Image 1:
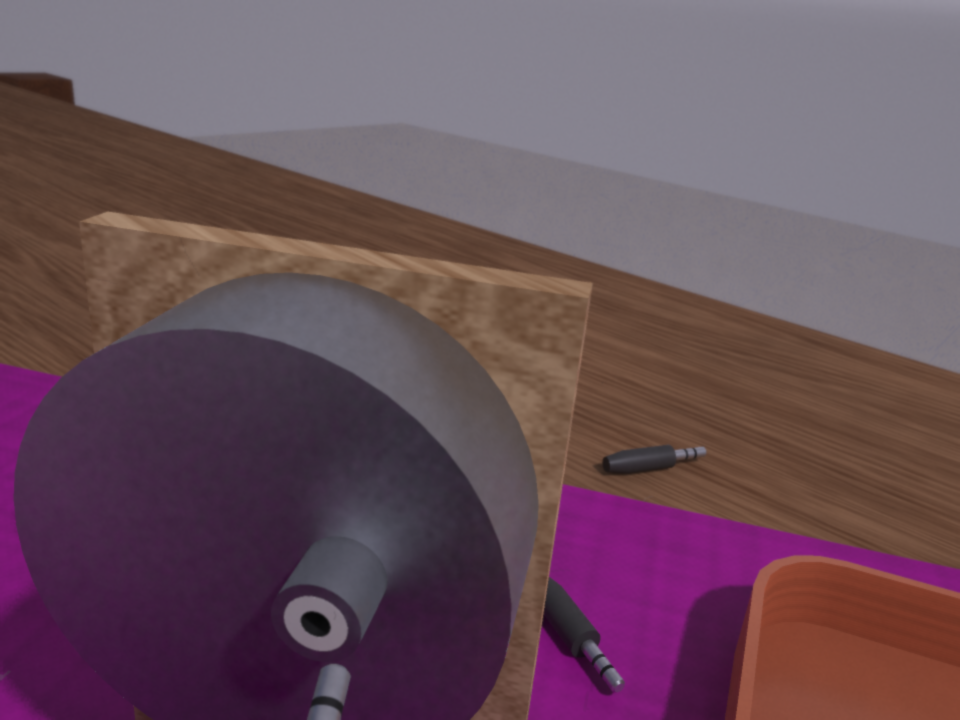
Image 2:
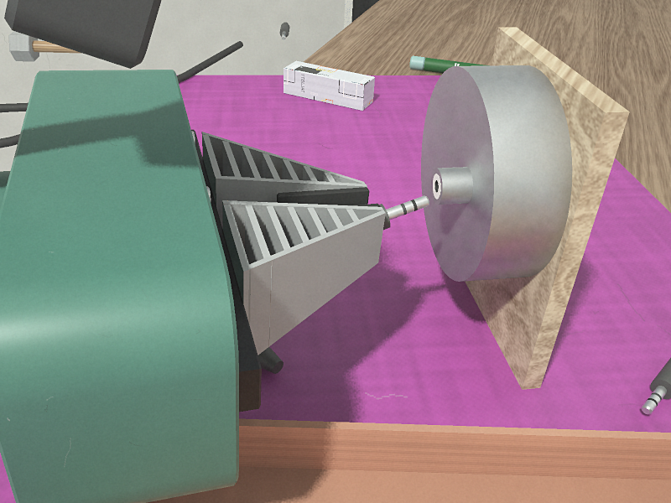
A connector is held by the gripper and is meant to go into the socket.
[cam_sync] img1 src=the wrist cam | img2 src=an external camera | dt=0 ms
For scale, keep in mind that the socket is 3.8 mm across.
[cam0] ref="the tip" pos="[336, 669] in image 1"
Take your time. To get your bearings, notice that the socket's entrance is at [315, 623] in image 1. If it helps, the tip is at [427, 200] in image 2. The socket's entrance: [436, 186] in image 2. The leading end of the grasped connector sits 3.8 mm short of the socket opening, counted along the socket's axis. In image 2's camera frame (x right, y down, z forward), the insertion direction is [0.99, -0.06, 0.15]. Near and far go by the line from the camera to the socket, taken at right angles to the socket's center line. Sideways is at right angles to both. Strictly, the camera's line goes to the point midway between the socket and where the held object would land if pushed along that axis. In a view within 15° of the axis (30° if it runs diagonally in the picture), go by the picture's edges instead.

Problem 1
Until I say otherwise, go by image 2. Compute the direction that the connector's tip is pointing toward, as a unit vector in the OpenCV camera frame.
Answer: [0.93, -0.34, 0.10]
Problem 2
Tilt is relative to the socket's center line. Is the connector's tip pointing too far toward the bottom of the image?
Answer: No
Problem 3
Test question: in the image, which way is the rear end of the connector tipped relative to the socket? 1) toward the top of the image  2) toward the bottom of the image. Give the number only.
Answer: 2
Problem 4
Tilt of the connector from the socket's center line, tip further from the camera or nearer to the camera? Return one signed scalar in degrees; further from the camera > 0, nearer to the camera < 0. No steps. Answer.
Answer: -1
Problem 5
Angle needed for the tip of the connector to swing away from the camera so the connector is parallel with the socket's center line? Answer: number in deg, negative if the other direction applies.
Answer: 1
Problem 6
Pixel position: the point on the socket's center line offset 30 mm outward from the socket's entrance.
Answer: [341, 190]
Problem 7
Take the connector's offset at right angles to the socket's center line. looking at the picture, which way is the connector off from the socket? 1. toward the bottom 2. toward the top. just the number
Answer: 1
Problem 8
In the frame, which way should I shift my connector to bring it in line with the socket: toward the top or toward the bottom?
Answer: top
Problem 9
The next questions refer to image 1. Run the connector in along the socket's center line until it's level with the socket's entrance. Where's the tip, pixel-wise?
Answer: [348, 647]
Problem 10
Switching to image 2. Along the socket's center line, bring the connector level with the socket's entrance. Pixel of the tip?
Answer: [439, 199]
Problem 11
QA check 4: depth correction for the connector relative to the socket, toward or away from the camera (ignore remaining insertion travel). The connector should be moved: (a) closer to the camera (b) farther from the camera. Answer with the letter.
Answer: b
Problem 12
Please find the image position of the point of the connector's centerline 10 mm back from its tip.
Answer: [397, 211]
